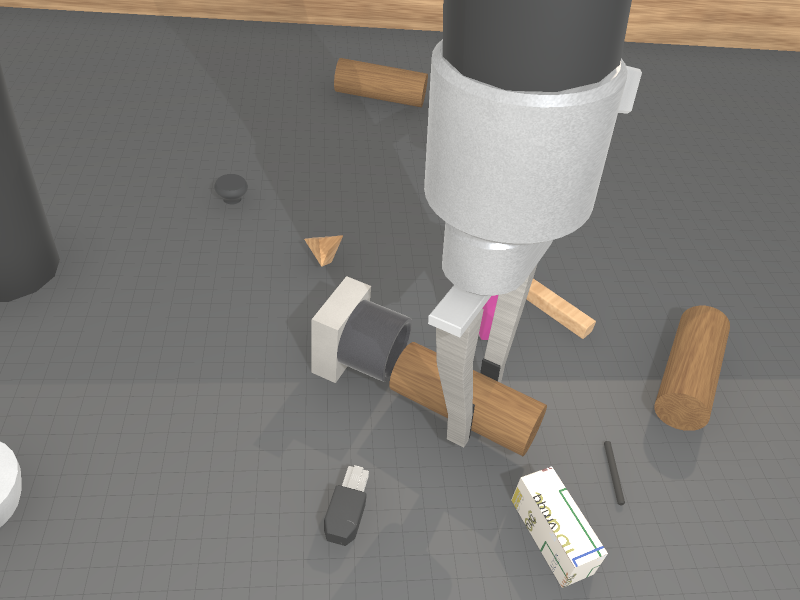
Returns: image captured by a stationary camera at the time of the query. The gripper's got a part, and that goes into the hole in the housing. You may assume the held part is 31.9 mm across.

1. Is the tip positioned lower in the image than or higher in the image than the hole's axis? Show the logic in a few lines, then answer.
Tip at (403, 366), hole at (398, 350)
Gap along the axis ≈ 6.8 mm
Pushed straight in, it lands at (393, 361)
Its miss has a component of 12.6 px down in the image
Scale that way ≈ 1.65 px/mm
Offset = 12.6 / 1.65 = 7.6 mm
Answer: Lower
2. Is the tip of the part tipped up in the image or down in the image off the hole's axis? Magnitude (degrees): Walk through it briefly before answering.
Tip at (403, 366)
50 mm back along its center line: (477, 402)
If it were straight, that would be at (480, 398)
The difference has a component of 4.3 px down in the image
At about 1.72 px/mm, that's 4.3 / 1.72 = 2.5 mm
Its back end leans asin(2.5 / 50) = 3° that way, so its tip points up in the image
Answer: Up, 3°
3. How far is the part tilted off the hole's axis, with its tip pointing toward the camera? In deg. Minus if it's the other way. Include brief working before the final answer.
If it were straight, the part would be seen about 78° from end-on
It's seen about 73° from end-on
Its back end leans 78 - 73 = 5° toward the camera, so its tip points away from the camera
Answer: -5
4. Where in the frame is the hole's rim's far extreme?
(403, 352)
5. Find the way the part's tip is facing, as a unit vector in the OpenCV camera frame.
[-0.86, -0.39, 0.34]
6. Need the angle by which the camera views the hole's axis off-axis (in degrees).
77°
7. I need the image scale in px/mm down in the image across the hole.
1.7
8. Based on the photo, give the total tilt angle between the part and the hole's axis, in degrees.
6°
